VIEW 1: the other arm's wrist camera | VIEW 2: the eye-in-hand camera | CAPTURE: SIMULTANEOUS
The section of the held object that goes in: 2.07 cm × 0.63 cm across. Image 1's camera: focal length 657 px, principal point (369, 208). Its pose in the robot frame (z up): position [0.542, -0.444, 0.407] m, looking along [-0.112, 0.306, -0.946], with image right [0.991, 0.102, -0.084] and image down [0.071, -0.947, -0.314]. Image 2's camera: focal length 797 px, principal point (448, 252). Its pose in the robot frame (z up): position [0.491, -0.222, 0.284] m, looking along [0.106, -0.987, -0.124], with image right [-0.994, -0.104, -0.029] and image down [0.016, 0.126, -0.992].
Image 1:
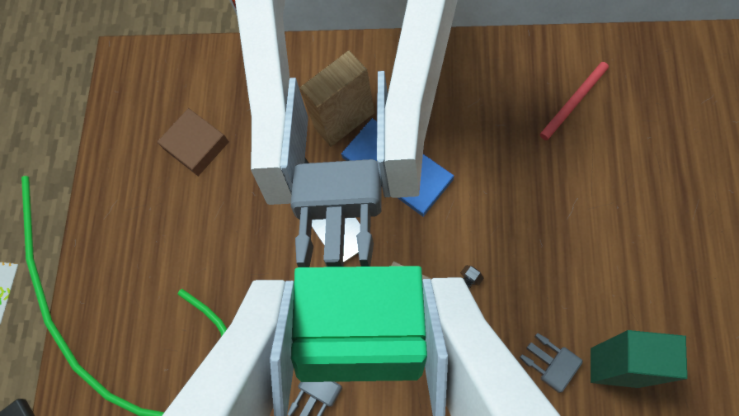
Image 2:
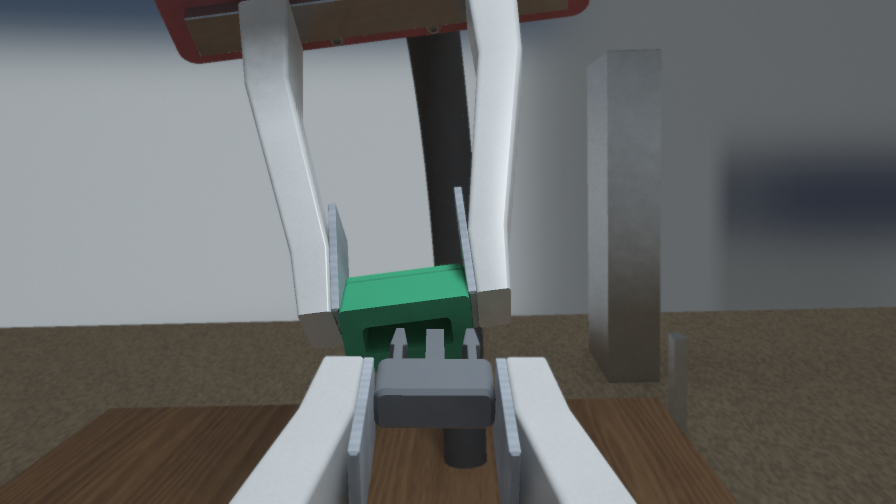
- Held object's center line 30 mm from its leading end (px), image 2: (434, 407)
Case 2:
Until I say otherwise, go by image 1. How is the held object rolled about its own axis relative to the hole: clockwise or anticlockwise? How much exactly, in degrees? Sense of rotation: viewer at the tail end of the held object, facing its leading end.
Clockwise, 8°
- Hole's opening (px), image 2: (408, 336)
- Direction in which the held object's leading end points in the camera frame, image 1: [-0.01, 0.85, -0.53]
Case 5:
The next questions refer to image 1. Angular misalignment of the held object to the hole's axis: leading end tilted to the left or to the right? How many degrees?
Left, 2°
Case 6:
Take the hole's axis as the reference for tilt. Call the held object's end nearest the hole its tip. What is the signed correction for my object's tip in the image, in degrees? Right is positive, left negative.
2°
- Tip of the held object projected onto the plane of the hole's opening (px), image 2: (434, 332)
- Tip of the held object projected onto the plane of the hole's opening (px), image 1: (333, 281)
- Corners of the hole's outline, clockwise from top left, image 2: (361, 328), (450, 316), (454, 344), (366, 355)
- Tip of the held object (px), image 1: (333, 266)
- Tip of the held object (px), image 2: (435, 340)
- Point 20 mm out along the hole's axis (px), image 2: (407, 375)
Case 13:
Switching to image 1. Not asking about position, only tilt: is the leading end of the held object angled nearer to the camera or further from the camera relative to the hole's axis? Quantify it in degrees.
Nearer, 1°
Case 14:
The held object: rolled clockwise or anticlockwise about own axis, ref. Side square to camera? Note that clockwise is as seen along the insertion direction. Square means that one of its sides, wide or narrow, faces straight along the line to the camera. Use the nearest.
Clockwise
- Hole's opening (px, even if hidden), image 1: (358, 281)
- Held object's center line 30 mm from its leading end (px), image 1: (337, 172)
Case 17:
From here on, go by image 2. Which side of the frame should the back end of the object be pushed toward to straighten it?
Right
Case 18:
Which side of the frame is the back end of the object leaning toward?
Left
